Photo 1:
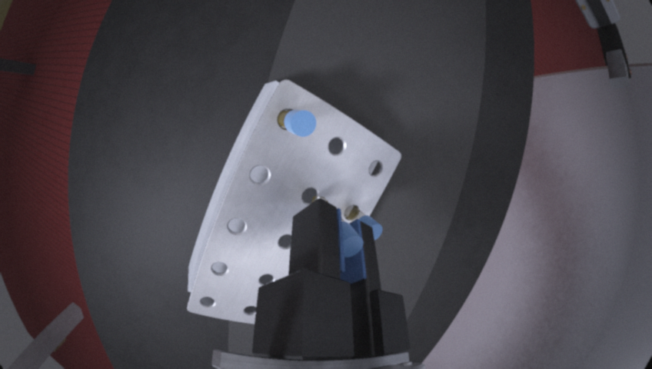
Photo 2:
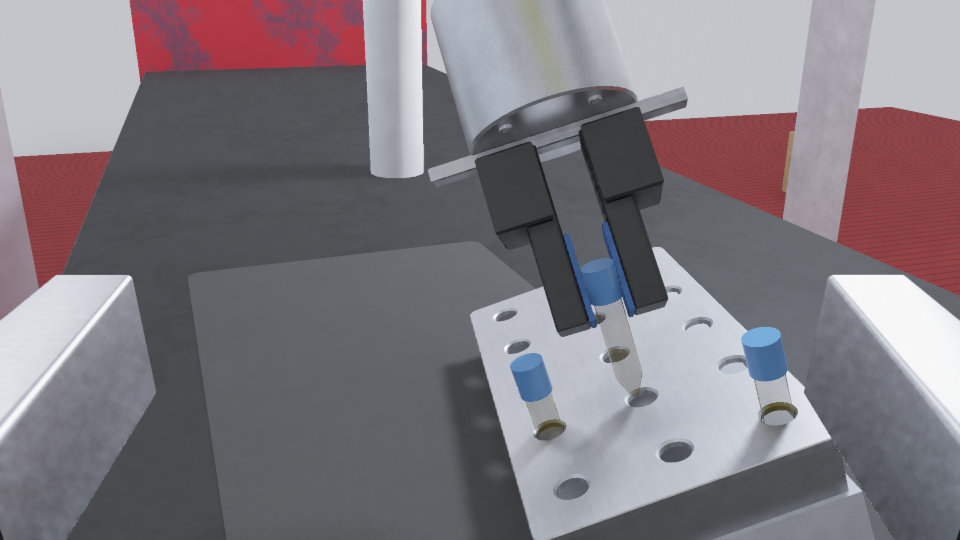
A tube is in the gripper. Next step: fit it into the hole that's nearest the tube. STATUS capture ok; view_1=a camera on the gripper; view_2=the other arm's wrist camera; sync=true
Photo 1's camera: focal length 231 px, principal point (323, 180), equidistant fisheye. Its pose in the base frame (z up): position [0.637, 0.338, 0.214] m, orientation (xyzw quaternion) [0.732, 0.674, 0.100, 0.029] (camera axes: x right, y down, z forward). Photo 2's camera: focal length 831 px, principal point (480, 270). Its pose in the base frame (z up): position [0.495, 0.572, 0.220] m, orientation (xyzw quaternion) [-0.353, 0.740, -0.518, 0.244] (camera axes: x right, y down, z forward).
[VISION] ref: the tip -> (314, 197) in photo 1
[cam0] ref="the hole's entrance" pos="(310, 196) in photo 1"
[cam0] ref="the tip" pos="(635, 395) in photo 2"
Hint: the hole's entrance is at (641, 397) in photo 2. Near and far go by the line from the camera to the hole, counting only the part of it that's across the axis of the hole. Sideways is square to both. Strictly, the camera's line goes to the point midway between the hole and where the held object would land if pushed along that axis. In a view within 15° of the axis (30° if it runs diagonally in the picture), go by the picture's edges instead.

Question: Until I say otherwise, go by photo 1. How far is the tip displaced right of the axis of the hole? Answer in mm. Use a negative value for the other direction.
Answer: 1.4
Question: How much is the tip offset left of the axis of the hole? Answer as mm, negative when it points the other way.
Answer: -1.4
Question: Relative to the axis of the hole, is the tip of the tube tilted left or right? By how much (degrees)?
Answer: 3° right
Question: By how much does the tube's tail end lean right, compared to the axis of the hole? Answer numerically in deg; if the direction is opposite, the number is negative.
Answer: -3
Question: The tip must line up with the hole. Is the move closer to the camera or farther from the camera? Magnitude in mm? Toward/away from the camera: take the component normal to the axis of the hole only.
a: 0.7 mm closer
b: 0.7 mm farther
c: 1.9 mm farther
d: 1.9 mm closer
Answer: d
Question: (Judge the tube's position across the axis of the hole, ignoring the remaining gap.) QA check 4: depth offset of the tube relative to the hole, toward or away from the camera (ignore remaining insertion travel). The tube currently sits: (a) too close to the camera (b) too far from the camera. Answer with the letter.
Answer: b
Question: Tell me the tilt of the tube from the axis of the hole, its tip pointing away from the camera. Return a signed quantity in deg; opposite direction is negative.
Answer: -1
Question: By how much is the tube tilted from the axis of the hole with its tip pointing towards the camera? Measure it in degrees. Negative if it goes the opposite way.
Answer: 1
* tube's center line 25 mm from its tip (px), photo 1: (328, 215)
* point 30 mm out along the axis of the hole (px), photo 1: (328, 215)
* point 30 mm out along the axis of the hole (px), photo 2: (622, 331)
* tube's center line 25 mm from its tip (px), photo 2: (618, 339)
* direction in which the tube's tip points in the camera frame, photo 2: [0.31, 0.90, 0.31]
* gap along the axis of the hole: 1.8 mm
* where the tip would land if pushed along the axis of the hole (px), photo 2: (636, 399)
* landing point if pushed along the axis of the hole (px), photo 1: (313, 196)
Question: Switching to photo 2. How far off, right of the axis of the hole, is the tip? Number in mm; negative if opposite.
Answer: -2.1
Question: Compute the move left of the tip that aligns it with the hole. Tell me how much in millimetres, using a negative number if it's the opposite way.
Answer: -2.1
